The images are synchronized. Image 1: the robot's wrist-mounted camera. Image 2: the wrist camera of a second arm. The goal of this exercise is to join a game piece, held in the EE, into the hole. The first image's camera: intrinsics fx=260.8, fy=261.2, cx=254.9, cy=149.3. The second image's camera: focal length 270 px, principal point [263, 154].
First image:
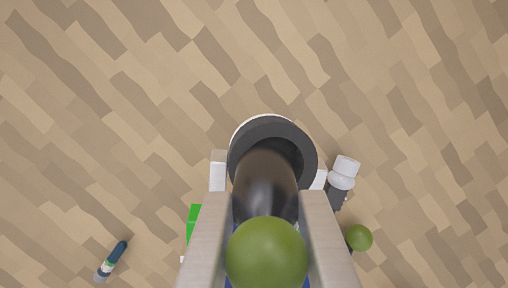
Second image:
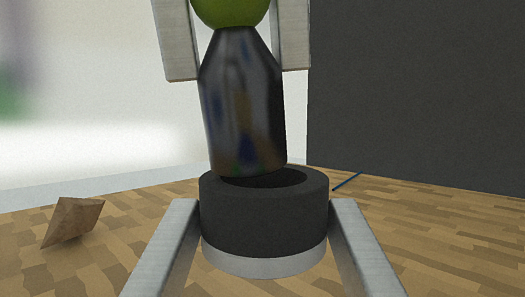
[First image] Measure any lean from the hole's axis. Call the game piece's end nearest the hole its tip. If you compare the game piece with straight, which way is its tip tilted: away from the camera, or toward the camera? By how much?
Toward the camera, 5 degrees
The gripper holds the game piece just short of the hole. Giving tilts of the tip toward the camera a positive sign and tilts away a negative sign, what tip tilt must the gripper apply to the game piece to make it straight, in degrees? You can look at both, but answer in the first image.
-5°
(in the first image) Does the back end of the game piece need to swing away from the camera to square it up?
No
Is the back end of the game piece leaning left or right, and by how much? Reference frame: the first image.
Left, 8°
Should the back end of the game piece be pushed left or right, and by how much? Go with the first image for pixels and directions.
Right, 8°
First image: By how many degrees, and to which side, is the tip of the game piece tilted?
8° to the right
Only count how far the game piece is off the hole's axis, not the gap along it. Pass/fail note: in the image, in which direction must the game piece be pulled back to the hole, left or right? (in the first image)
Right
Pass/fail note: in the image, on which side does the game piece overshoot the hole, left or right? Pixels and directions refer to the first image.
Left
